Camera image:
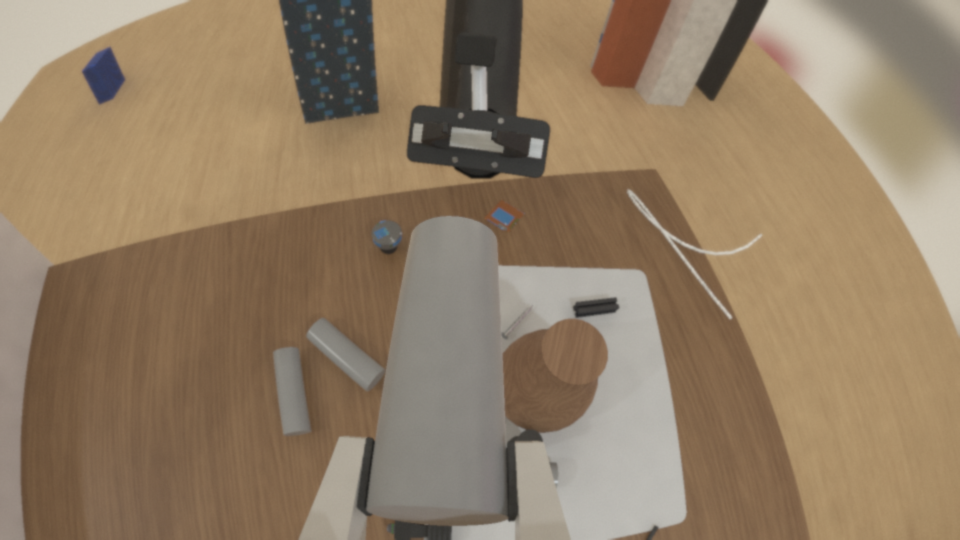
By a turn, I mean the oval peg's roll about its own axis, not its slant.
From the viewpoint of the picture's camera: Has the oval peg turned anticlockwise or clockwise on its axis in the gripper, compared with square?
Clockwise

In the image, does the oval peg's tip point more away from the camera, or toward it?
Away

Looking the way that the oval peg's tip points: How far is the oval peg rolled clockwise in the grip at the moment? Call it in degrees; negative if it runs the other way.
6
